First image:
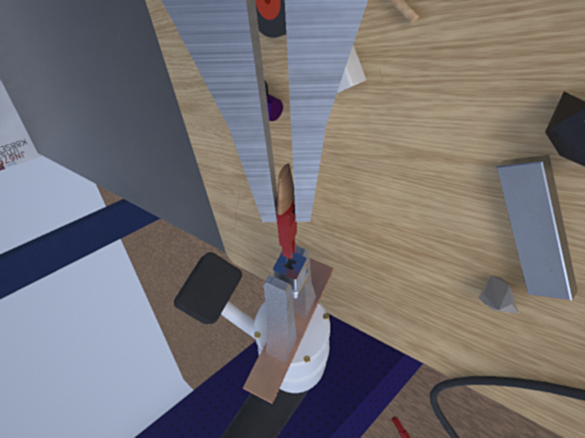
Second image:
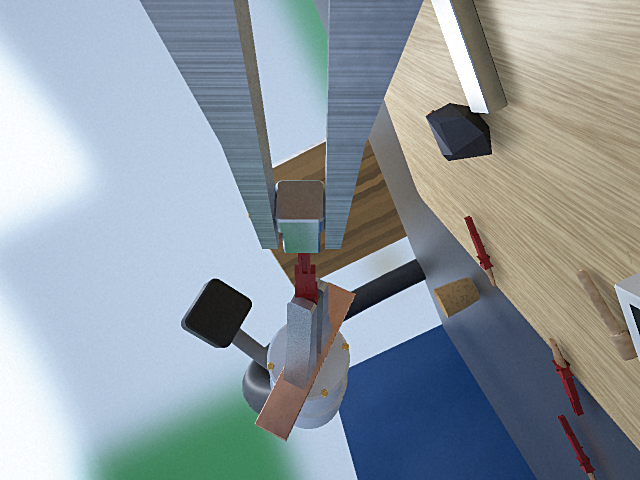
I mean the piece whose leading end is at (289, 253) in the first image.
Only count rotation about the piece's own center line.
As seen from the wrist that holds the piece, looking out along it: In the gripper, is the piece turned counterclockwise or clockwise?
Clockwise
